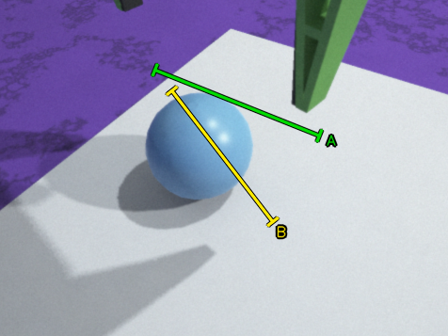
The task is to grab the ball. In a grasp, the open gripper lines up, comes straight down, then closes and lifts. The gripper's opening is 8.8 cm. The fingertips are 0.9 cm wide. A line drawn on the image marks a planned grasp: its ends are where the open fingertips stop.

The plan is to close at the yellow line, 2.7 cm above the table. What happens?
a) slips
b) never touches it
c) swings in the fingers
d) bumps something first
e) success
e
